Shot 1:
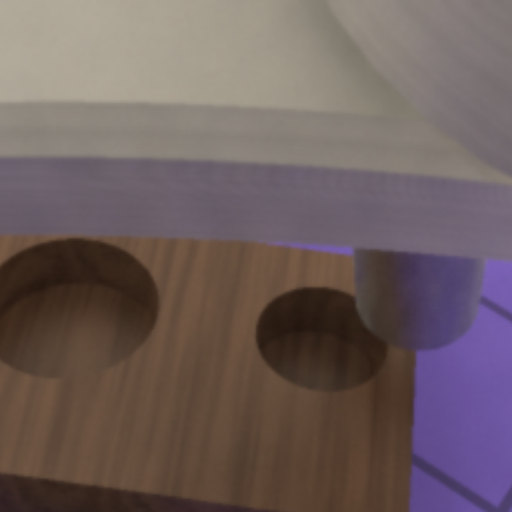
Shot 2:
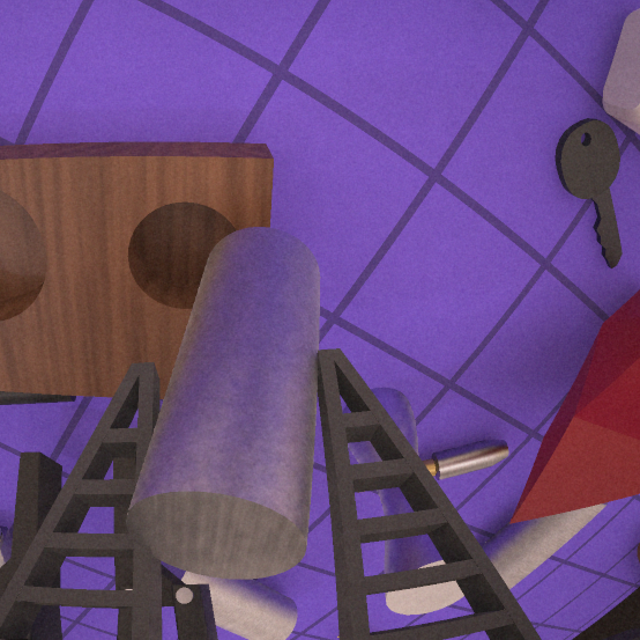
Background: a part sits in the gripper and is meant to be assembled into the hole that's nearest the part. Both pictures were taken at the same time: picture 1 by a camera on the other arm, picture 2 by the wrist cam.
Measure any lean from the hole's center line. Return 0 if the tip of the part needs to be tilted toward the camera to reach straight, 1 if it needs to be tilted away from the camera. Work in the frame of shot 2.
1
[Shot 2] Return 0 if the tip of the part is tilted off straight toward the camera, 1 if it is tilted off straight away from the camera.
0
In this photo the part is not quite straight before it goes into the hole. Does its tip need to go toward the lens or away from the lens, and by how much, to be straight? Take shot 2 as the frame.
Away from the lens, 10.1°
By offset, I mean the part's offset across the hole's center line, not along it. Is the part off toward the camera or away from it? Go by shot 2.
toward
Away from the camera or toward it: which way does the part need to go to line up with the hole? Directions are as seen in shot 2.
away
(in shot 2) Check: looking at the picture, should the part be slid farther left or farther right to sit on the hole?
Farther left
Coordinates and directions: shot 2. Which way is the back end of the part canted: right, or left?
It's canted left.
